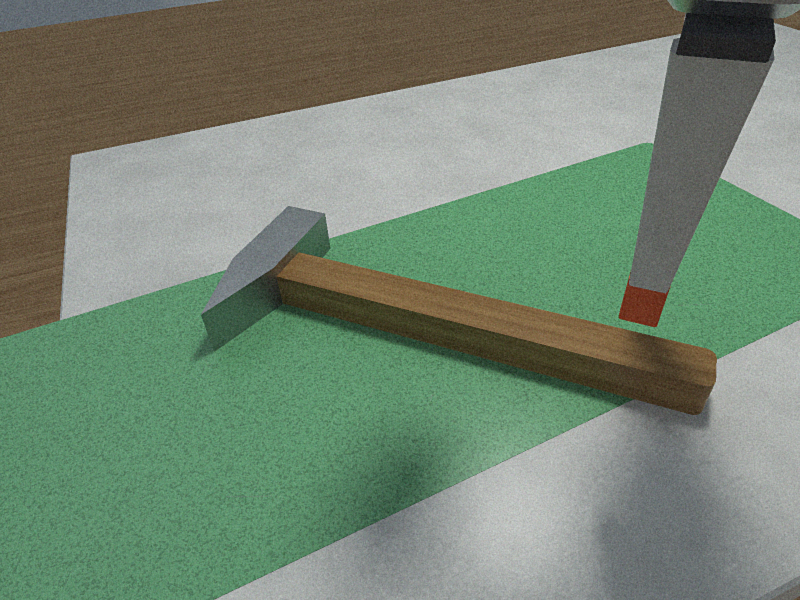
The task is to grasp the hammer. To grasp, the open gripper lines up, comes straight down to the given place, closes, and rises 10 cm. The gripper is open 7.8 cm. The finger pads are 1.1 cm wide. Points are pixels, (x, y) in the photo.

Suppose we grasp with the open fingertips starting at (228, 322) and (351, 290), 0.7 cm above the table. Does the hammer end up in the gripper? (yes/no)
no
